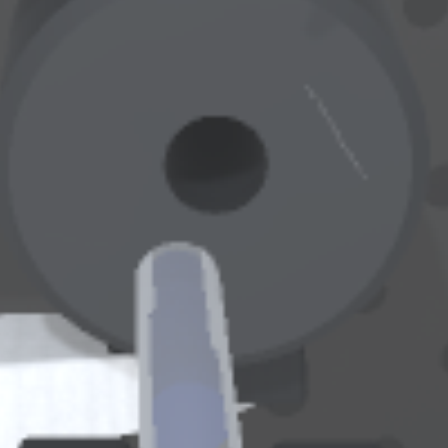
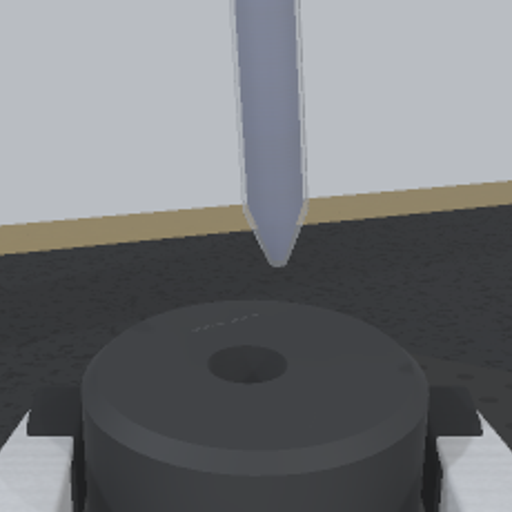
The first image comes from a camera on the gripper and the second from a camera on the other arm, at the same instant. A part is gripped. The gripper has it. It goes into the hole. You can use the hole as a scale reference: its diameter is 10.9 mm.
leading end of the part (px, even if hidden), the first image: (175, 258)
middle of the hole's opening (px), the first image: (216, 165)
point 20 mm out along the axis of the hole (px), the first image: (222, 234)
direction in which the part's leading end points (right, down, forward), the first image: [-0.01, -0.34, 0.94]
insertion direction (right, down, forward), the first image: [0.00, -0.40, 0.92]
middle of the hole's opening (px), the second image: (247, 363)
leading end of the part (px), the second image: (278, 263)
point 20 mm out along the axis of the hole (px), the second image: (248, 224)
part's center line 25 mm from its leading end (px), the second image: (268, 64)
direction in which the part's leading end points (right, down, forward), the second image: [0.07, 0.91, 0.41]
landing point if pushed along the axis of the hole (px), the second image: (275, 380)
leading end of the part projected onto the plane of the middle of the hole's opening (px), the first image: (173, 199)
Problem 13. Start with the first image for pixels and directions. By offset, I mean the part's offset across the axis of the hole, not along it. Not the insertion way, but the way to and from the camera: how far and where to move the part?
3.5 mm closer to the camera
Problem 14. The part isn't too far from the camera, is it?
Yes, it is.
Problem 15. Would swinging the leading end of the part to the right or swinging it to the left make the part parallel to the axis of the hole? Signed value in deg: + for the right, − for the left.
1
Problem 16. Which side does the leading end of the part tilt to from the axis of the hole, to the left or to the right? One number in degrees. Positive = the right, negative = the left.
-1
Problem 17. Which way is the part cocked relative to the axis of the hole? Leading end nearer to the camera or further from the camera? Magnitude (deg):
further, 4°
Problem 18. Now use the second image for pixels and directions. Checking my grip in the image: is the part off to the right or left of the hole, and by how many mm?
Right, 3.8 mm
